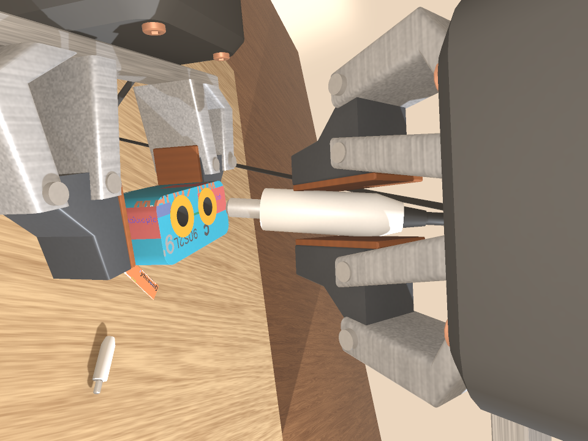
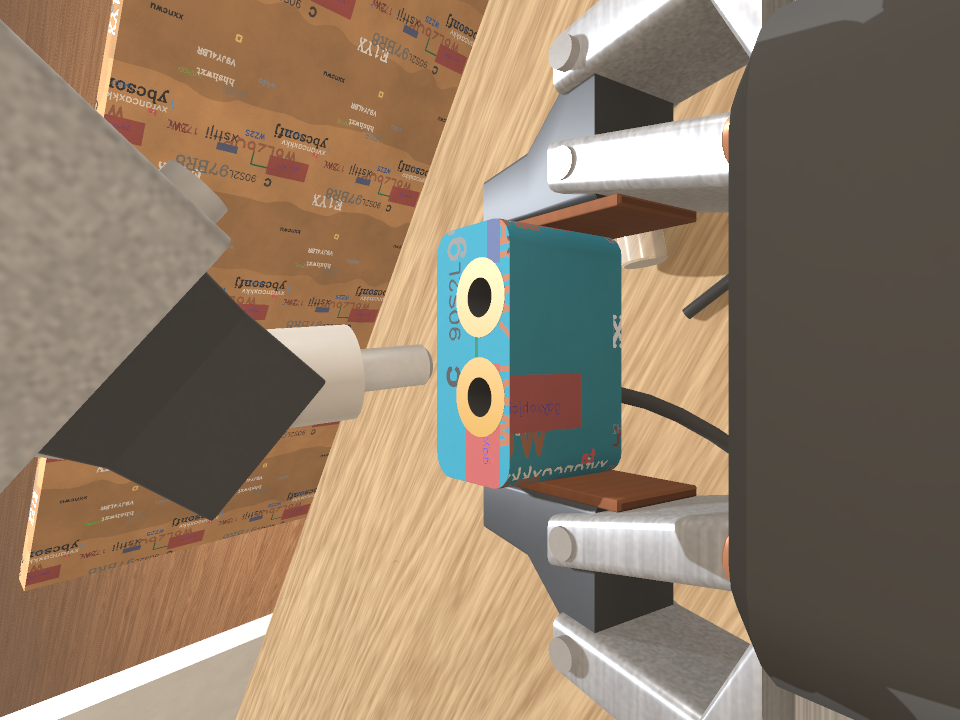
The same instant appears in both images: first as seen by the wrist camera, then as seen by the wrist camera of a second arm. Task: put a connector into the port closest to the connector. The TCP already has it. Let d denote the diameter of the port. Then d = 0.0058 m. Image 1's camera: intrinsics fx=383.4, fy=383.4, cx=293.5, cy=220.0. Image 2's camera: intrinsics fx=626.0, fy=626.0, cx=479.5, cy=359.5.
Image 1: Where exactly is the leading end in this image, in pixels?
(228, 207)

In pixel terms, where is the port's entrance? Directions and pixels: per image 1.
(207, 206)

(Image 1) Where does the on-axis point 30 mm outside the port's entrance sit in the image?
(302, 201)

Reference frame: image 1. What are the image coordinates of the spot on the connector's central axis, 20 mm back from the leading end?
(296, 211)

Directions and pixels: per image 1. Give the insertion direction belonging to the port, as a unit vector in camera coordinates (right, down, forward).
[-0.96, 0.04, 0.28]

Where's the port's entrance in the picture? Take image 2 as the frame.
(479, 397)

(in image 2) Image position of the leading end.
(426, 364)

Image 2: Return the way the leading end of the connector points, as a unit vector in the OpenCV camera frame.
[0.86, -0.09, 0.50]

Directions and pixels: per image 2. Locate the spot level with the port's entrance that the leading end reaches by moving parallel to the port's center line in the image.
(480, 363)

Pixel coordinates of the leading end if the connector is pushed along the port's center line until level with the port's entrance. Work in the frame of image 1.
(199, 208)

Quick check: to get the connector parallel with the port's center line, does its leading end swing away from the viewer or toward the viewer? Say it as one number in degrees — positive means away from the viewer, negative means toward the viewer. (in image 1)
6

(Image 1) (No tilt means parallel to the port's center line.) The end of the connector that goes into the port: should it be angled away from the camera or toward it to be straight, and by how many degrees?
Away from the camera, 6°

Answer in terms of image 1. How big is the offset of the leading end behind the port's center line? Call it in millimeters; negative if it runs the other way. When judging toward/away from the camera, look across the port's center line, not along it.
-4.8

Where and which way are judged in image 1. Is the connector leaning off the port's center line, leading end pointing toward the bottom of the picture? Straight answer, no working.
No

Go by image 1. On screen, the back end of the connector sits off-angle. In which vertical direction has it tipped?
Down
